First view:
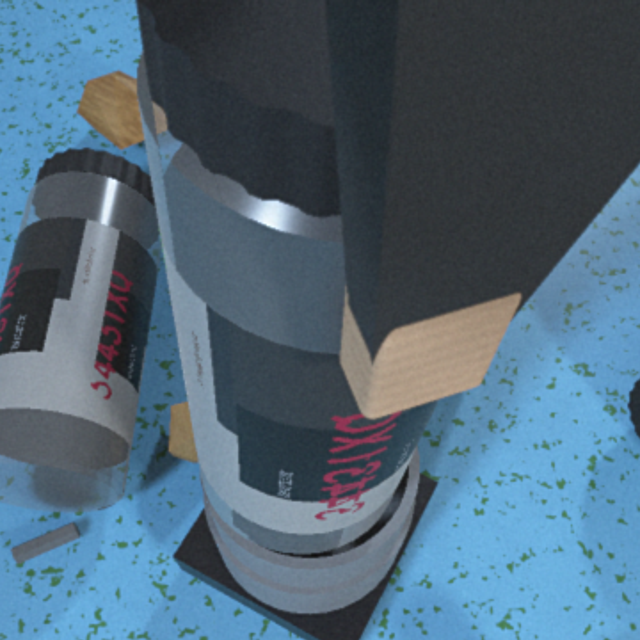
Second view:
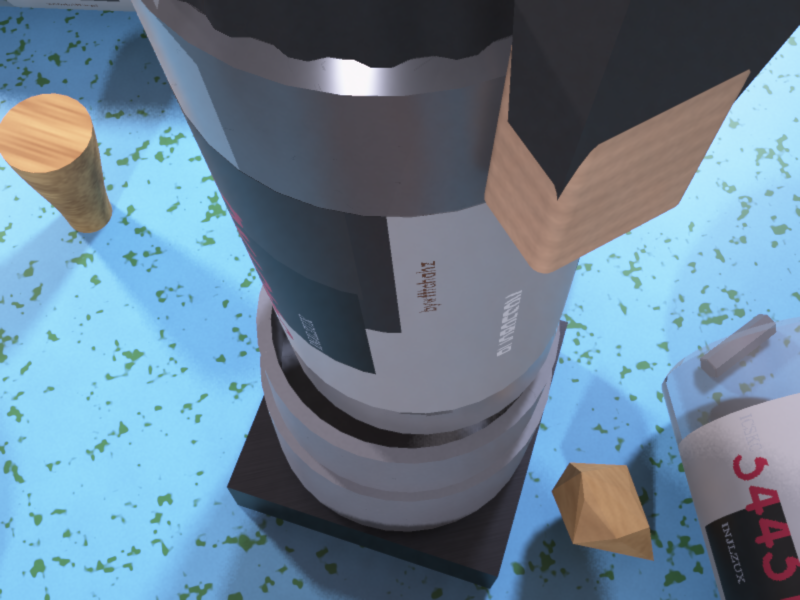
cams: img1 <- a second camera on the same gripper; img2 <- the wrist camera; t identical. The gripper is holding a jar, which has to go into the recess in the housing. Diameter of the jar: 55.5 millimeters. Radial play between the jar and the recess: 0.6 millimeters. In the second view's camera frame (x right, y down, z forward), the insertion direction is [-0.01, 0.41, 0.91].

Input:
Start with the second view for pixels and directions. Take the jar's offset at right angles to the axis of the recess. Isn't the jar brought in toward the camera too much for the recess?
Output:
No

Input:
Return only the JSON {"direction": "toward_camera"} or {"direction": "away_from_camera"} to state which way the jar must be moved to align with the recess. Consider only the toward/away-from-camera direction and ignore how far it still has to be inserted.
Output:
{"direction": "toward_camera"}

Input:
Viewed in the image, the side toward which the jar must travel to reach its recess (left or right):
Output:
Left

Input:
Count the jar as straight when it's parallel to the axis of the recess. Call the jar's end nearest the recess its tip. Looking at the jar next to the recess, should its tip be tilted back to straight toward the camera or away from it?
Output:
Its tip should be tilted back toward the camera.

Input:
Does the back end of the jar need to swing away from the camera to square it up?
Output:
Yes

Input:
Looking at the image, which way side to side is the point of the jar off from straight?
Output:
Right

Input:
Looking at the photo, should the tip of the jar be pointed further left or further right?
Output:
It should be pointed further left.
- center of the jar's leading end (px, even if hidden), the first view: [299, 460]
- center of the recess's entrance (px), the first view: [310, 460]
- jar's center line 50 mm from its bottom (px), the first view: [313, 365]
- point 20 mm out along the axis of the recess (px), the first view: [310, 431]
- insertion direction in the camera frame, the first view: [-0.02, 0.42, 0.91]
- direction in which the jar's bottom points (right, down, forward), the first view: [-0.09, 0.46, 0.89]
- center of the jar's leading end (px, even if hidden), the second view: [421, 304]
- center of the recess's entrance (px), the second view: [408, 315]
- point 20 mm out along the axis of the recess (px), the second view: [410, 272]
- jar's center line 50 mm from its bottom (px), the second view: [414, 190]
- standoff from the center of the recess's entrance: 2.2 mm
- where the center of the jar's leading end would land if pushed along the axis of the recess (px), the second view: [421, 308]
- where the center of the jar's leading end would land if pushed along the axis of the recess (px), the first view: [299, 463]
